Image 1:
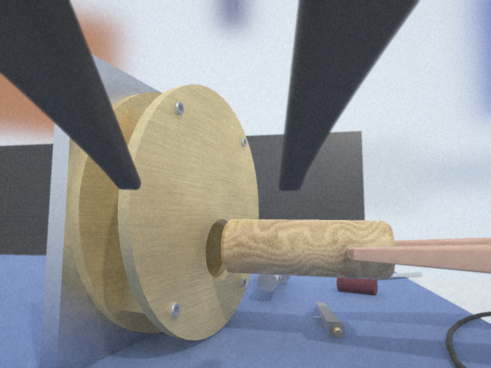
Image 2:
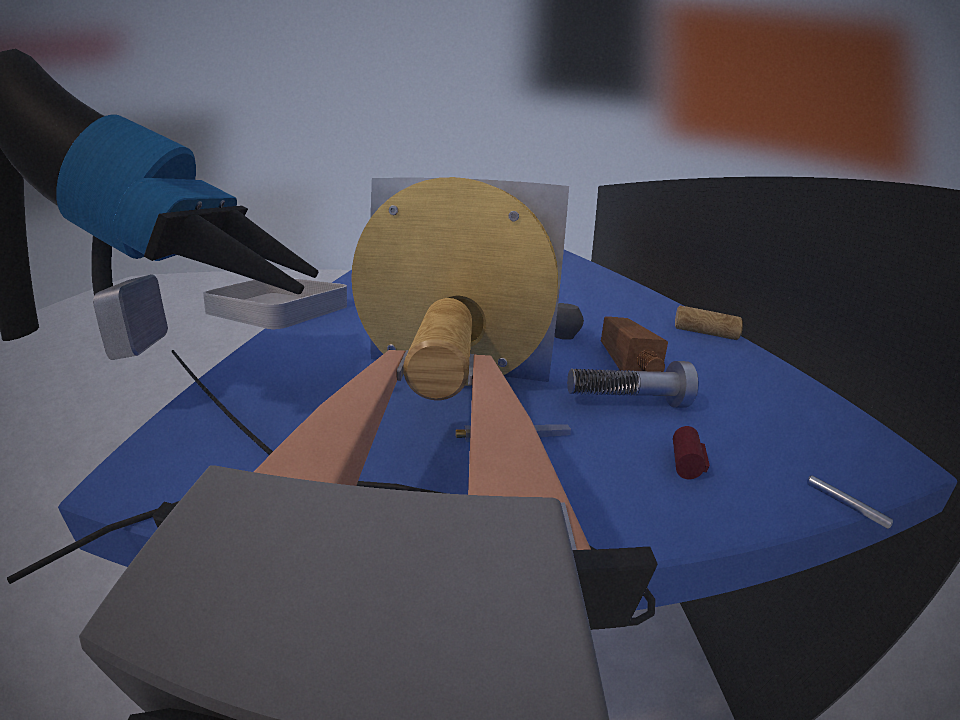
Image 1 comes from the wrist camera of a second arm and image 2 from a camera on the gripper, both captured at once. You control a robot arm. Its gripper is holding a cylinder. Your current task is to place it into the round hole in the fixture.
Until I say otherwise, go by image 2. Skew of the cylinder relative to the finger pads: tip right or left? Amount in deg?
0 degrees
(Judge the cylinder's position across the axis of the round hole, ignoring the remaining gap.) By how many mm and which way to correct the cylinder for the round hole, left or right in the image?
5 mm right
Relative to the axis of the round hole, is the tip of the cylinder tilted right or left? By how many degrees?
Left, 11 degrees
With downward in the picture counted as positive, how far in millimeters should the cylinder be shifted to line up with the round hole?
+3 mm
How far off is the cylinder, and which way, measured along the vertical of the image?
3 mm toward the top
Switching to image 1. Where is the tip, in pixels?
(227, 245)
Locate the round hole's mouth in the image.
(221, 249)
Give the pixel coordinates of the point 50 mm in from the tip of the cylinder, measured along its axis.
(325, 248)
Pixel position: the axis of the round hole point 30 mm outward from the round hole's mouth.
(273, 251)
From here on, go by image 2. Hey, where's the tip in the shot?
(448, 320)
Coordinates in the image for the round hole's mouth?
(458, 322)
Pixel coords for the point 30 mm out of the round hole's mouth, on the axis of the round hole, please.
(445, 336)
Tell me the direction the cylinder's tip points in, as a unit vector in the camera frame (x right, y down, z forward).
[0.00, -0.36, 0.93]
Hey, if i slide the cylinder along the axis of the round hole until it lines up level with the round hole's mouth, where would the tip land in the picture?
(451, 317)
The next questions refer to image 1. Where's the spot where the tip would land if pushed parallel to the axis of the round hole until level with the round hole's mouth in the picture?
(216, 245)
